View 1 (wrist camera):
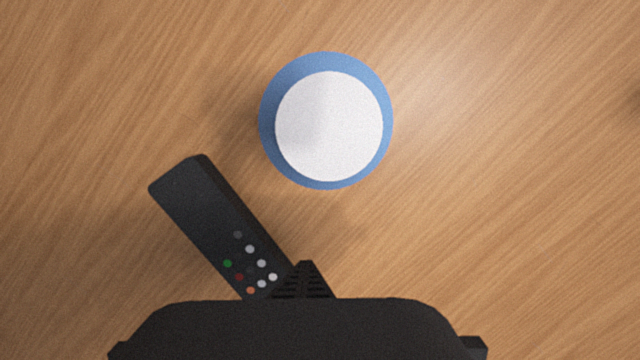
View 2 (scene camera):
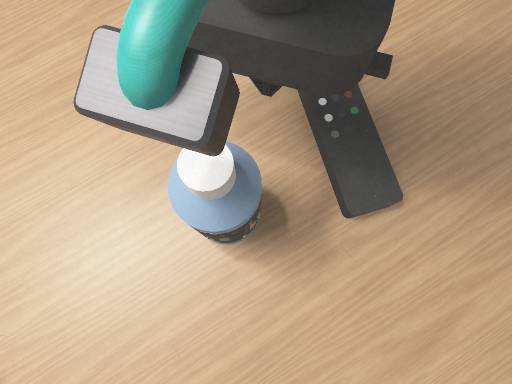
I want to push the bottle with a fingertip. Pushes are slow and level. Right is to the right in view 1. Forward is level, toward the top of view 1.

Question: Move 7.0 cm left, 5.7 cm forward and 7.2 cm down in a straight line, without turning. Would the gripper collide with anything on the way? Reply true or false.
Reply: true
